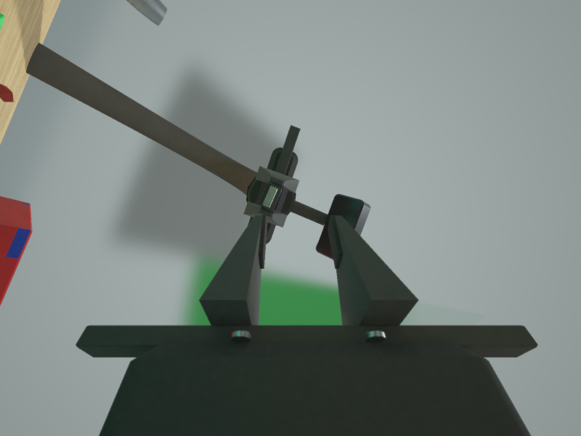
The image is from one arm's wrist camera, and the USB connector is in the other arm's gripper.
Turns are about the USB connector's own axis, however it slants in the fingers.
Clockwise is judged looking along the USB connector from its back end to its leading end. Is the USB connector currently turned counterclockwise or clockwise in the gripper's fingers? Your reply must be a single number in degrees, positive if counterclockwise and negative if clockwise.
5
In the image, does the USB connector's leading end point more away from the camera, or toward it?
toward
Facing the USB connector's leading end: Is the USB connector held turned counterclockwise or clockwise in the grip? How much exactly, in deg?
clockwise, 5°
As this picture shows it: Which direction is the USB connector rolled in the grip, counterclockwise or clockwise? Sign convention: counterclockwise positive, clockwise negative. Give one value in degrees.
-5
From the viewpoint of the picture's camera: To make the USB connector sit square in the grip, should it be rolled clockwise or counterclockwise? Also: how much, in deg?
counterclockwise, 5°
